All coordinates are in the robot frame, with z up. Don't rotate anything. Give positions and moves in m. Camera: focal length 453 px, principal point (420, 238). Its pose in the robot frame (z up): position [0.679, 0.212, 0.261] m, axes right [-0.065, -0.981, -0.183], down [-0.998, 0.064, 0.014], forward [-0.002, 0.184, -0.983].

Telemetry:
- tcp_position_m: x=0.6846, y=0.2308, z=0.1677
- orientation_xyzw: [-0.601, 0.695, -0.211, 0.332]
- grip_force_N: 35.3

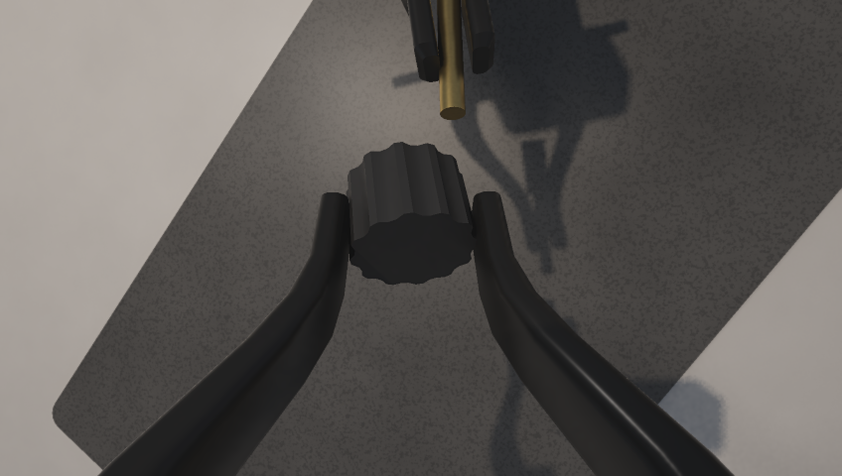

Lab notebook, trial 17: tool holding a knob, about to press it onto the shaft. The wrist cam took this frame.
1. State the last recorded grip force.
35.3 N

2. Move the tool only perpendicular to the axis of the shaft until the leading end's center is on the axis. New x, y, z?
x=0.6849, y=0.2194, z=0.1689

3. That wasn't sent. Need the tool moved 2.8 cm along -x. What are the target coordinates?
x=0.6566, y=0.2308, z=0.1677
